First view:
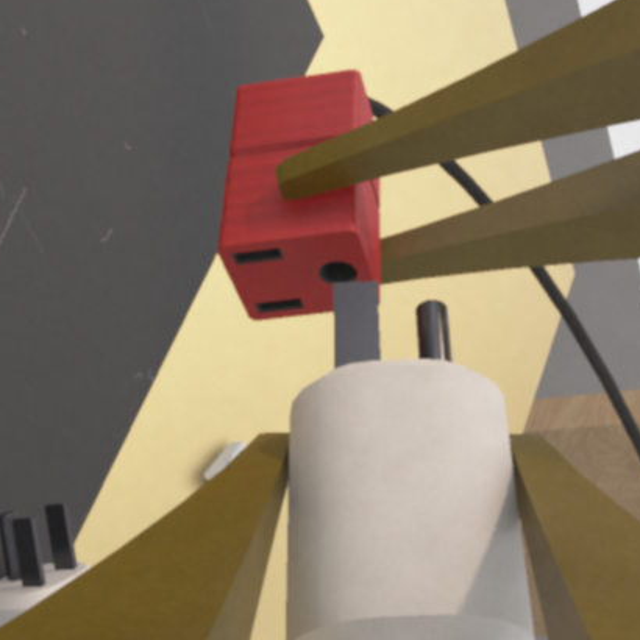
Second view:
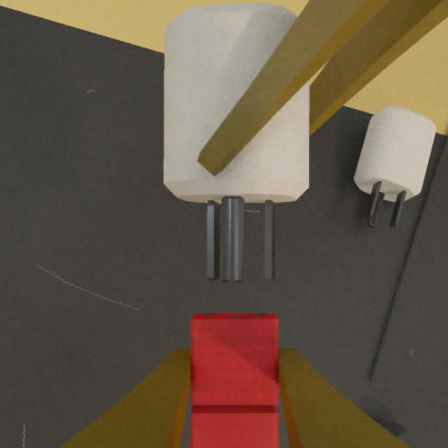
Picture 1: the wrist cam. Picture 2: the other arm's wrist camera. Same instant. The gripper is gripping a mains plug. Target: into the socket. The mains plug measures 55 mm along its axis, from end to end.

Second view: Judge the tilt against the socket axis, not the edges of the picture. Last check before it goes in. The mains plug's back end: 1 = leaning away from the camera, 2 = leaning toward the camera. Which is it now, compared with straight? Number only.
2

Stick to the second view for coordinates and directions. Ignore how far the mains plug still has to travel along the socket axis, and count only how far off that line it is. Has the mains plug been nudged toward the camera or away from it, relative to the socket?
Toward it

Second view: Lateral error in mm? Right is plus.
1 mm

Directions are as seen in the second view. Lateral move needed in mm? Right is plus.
-1 mm

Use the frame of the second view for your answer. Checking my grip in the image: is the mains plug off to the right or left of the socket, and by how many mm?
Right, 1 mm
